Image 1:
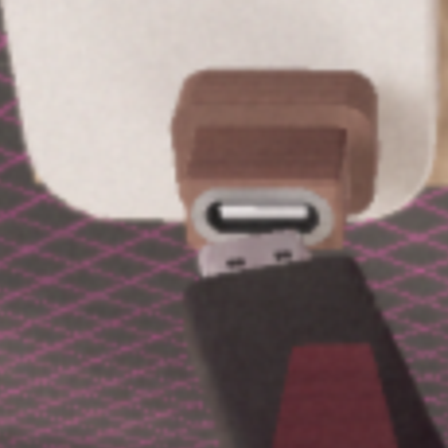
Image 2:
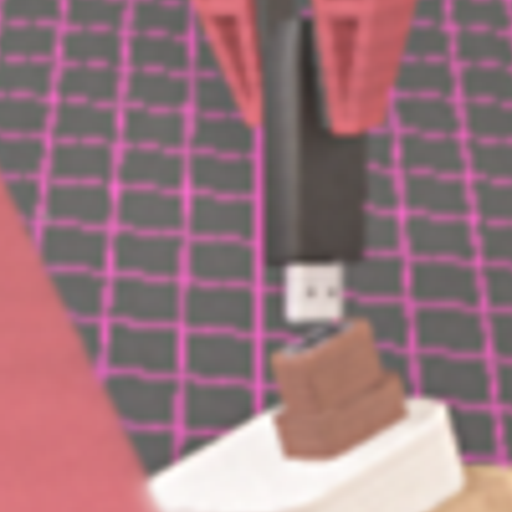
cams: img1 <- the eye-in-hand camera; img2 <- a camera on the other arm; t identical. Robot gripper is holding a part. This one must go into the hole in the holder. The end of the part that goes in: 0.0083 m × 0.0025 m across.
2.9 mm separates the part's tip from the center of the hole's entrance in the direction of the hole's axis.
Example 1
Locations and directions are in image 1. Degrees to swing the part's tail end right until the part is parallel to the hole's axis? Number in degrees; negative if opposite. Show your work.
Tip at (250, 248)
10 mm back along its center line: (281, 324)
If it were straight, that would be at (234, 326)
The difference has a component of 45.4 px right
At about 13.76 px/mm, that's 45.4 / 13.76 = 3.3 mm
Its tail end leans asin(3.3 / 10) = 19° that way, so its tip points left
Answer: -19
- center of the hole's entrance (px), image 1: (262, 217)
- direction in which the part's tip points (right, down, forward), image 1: [-0.27, -0.63, 0.73]
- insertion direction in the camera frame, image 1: [0.07, -0.64, 0.76]
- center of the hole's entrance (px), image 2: (318, 338)
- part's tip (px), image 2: (314, 319)
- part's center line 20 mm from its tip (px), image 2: (314, 159)
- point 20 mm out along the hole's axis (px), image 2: (277, 189)
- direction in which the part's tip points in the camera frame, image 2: [0.03, 0.98, 0.18]
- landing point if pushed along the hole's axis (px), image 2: (320, 340)
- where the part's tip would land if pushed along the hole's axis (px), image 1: (254, 227)

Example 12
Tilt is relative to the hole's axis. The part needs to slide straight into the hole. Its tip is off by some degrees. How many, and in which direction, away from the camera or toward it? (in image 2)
12 degrees, toward the camera.

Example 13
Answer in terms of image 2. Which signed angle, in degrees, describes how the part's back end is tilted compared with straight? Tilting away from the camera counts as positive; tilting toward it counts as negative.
+12°
